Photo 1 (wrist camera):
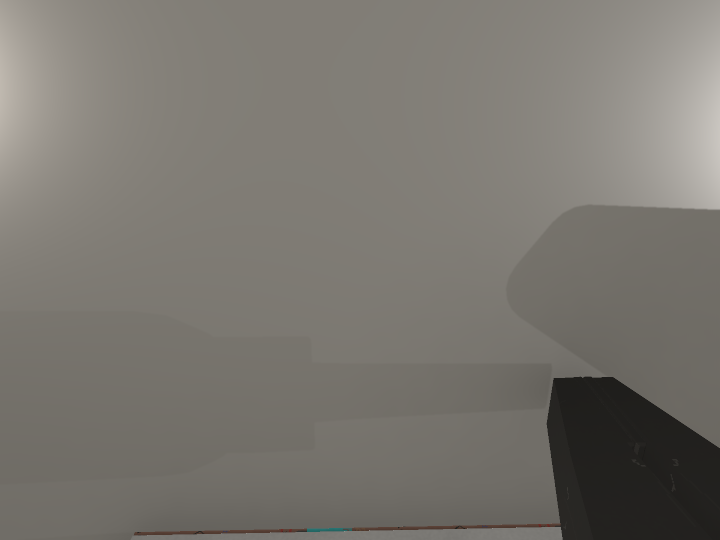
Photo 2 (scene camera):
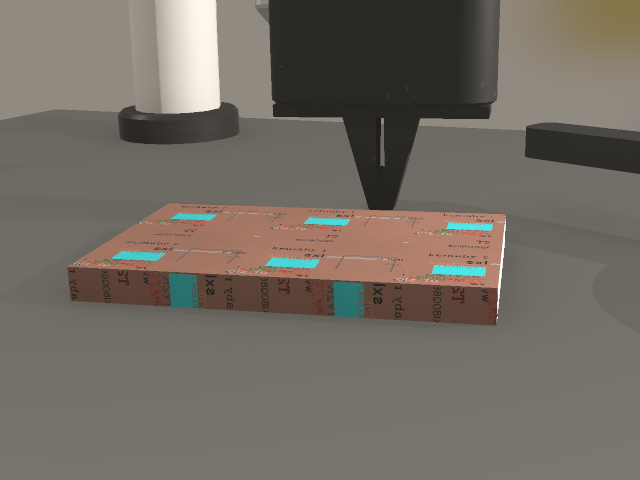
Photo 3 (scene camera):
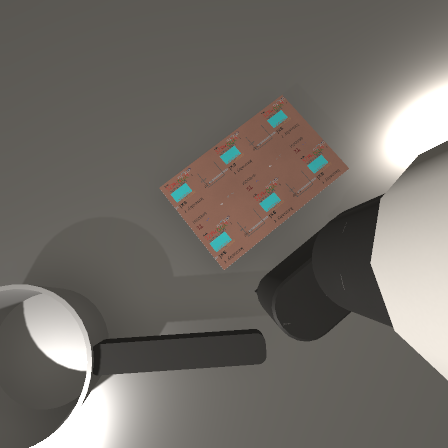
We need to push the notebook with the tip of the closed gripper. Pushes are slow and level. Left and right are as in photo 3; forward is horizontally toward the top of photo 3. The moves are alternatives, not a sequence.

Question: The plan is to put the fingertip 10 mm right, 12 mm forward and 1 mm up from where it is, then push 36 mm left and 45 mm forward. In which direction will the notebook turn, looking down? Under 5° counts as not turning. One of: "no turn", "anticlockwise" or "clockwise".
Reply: no turn

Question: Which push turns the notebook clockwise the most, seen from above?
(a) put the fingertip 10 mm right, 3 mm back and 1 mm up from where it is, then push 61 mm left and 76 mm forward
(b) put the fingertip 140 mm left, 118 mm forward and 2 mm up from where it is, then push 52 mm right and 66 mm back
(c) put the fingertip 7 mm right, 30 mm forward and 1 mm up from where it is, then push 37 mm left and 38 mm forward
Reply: (a)

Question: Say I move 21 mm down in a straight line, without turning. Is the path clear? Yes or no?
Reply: No

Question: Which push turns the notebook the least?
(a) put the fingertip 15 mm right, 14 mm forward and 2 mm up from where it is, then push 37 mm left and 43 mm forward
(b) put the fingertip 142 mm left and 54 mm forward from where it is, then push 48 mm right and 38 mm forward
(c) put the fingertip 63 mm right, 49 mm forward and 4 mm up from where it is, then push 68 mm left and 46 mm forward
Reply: (a)

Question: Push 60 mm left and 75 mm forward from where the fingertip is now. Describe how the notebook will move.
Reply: It slides, and turns clockwise by about 15° (seen from above).

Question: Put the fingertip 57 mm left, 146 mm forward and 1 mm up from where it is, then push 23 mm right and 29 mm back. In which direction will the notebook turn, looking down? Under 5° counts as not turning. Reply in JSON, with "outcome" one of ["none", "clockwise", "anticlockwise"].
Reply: {"outcome": "clockwise"}

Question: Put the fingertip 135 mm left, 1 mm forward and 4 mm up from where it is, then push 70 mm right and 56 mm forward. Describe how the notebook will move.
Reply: It slides along with almost no turn.

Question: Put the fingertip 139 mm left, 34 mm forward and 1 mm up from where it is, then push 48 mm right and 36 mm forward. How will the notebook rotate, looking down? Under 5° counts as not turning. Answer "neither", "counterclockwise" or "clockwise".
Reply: clockwise

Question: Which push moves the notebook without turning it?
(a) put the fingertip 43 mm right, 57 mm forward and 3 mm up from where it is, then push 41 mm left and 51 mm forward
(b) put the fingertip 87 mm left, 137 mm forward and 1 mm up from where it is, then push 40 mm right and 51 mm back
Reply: (b)
